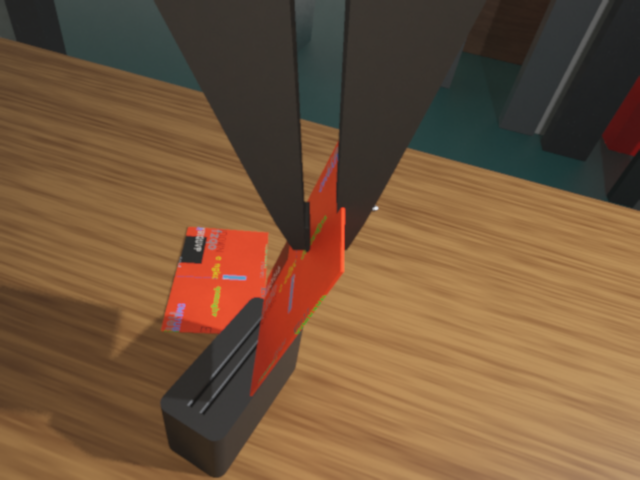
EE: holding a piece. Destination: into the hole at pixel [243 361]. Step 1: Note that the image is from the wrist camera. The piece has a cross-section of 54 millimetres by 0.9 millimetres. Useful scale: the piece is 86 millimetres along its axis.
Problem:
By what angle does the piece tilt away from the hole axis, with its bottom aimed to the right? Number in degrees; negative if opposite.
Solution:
-13
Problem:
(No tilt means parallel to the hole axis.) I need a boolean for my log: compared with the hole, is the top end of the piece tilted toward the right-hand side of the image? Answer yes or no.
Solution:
yes
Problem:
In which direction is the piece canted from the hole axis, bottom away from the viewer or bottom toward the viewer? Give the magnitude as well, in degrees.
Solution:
9 degrees away
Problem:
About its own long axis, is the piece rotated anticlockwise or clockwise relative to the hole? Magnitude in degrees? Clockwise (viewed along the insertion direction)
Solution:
27 degrees anticlockwise
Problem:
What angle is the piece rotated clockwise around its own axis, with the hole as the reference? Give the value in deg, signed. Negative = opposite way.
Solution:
-27
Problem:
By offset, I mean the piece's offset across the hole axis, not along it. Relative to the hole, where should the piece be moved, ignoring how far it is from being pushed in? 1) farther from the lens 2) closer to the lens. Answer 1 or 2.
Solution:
2
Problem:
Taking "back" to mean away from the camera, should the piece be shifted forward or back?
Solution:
forward
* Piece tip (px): [260, 331]
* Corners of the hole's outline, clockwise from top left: [275, 319], [277, 320], [205, 411], [203, 410]
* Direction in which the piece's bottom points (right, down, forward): [-0.36, 0.60, 0.72]
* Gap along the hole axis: 14.4 mm
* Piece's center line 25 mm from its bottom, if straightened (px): [263, 291]
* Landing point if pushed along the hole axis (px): [258, 351]
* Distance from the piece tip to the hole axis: 7.8 mm
